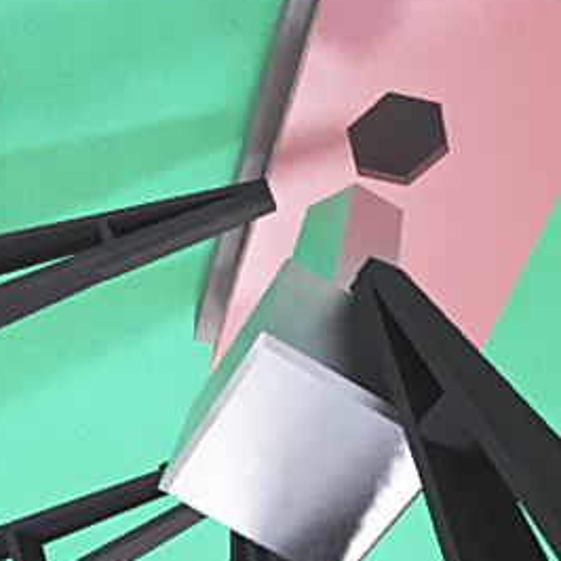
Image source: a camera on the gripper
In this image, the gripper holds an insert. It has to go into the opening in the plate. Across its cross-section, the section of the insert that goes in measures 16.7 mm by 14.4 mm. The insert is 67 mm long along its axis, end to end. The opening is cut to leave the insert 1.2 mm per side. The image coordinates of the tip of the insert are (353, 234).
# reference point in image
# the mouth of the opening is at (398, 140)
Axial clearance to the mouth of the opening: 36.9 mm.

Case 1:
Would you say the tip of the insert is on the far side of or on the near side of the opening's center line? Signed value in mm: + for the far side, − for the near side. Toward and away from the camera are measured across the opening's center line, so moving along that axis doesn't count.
-5.6

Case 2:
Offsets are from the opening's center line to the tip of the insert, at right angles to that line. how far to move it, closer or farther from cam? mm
farther, 5.6 mm

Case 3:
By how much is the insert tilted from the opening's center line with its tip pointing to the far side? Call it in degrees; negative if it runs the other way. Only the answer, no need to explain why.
11

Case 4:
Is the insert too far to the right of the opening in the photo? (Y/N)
N

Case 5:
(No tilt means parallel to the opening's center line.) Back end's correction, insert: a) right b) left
a

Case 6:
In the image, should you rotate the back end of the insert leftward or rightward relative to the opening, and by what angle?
Rightward, 7°

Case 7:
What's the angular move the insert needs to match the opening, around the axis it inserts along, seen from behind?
14 degrees counterclockwise

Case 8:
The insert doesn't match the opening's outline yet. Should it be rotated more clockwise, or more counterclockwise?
It should be rotated more counterclockwise.
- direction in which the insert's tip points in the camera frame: [0.23, -0.52, 0.82]
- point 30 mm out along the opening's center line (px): (418, 227)
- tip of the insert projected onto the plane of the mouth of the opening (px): (337, 125)
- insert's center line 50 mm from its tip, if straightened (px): (386, 452)
